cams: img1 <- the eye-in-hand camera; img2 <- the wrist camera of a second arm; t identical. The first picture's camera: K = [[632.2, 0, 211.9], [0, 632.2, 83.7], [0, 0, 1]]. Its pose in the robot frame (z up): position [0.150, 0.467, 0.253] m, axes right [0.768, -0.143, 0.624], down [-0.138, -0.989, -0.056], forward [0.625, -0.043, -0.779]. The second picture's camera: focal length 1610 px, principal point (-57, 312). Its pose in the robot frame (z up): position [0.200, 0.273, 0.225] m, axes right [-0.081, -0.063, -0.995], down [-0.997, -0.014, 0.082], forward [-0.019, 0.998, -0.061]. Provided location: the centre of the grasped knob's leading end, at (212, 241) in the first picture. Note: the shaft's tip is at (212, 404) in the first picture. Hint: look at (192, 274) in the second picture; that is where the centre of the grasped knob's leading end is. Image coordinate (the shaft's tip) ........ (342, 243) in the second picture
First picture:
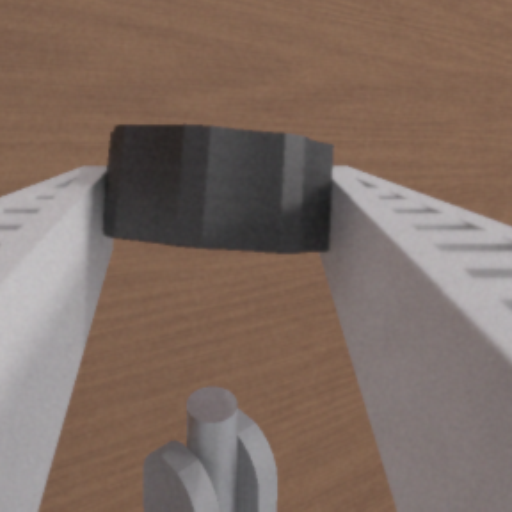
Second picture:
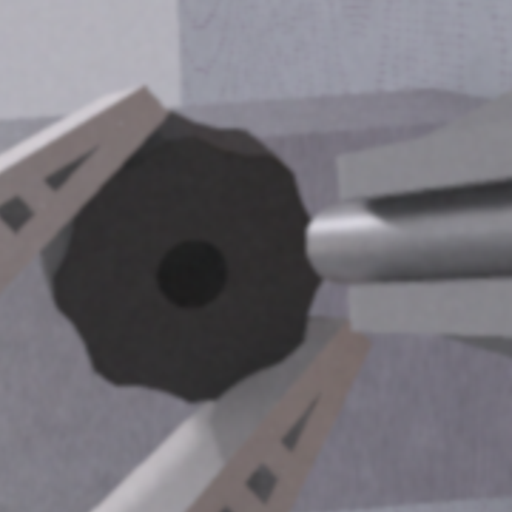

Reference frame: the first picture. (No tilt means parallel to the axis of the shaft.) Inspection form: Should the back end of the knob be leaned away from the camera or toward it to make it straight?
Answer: The back end should be leaned 23.0° toward the camera.
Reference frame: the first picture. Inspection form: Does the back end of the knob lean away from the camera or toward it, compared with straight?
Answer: The back end leans 23.0° away from the camera.
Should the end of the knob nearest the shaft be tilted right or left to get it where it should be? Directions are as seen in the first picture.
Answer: right
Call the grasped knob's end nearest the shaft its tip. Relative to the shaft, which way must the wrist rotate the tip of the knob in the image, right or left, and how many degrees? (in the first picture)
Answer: Right, 4.4 degrees
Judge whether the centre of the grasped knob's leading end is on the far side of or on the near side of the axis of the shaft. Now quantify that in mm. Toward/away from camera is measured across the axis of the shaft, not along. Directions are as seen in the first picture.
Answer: Near side, 3 mm
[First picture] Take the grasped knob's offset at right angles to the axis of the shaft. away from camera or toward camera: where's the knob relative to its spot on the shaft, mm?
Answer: toward camera, 3 mm
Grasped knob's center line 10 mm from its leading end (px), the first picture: (218, 164)
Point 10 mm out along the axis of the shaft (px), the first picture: (212, 342)
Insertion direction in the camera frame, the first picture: [0.00, 0.98, 0.22]
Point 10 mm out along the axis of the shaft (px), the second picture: (289, 248)
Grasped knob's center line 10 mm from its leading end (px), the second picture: (175, 247)
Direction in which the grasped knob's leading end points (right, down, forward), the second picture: [0.05, 0.32, -0.95]
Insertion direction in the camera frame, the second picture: [0.28, 0.00, -0.96]
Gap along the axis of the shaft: 27 mm
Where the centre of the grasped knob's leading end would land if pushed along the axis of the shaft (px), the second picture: (320, 266)
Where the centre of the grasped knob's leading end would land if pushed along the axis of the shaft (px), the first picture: (212, 419)
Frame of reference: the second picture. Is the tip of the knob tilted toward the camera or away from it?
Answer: toward
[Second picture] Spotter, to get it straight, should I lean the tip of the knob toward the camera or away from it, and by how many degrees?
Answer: Away from the camera, 15.1°
